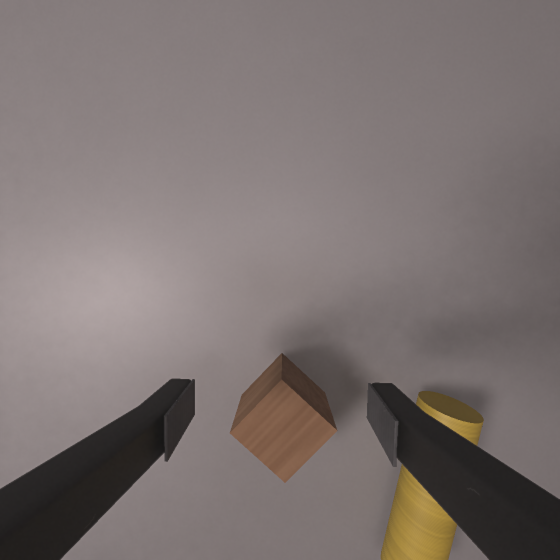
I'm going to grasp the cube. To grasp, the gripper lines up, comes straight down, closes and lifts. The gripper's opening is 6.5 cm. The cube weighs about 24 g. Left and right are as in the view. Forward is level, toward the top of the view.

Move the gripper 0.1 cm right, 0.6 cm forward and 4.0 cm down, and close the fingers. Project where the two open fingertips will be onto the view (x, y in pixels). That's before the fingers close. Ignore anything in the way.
(222, 346) and (344, 349)

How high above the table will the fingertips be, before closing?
1.1 cm

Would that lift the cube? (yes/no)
no

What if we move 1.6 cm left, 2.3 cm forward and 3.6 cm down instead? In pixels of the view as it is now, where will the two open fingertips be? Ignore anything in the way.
(186, 316) and (313, 318)

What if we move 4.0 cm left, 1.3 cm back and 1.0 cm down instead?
(110, 413) and (263, 416)

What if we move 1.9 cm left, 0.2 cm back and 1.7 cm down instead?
(165, 381) and (311, 384)

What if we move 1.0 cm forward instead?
(194, 371) and (367, 374)

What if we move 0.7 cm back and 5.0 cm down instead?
(225, 363) and (338, 365)

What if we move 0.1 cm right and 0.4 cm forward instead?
(197, 387) and (369, 391)

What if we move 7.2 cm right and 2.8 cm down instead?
(362, 368) and (498, 370)
